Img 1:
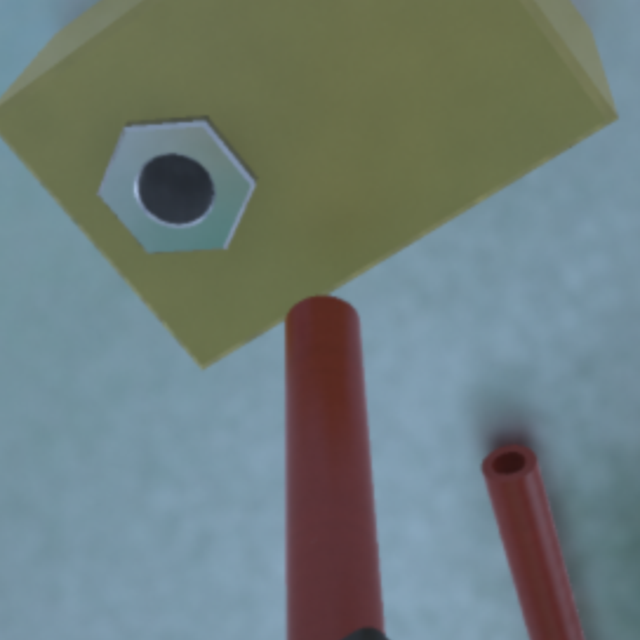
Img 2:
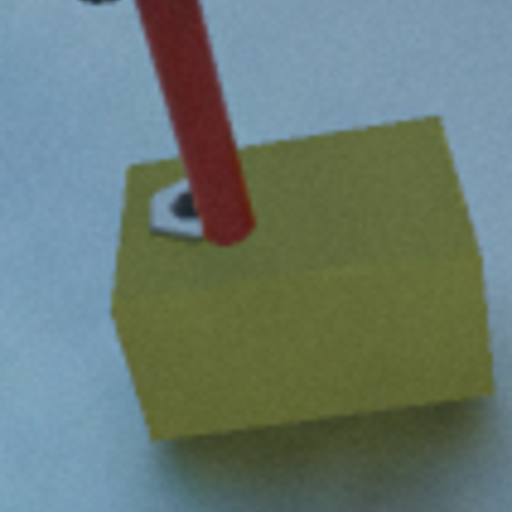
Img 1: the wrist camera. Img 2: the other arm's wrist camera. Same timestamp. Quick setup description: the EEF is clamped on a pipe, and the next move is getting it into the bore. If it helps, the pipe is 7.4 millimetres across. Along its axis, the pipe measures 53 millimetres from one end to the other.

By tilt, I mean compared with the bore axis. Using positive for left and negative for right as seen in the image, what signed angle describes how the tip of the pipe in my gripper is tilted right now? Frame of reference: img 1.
9°
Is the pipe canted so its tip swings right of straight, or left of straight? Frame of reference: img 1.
Left
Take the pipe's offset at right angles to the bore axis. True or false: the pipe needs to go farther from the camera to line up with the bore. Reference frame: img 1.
False
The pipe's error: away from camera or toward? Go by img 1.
Away from the camera.
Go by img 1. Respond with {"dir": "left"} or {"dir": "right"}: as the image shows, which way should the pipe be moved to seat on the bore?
{"dir": "left"}
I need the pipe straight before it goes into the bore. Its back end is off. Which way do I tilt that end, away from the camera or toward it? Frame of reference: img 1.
Toward the camera.
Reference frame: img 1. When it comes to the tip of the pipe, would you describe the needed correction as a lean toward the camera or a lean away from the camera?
Away
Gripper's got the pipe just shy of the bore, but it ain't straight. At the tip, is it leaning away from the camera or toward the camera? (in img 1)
Toward
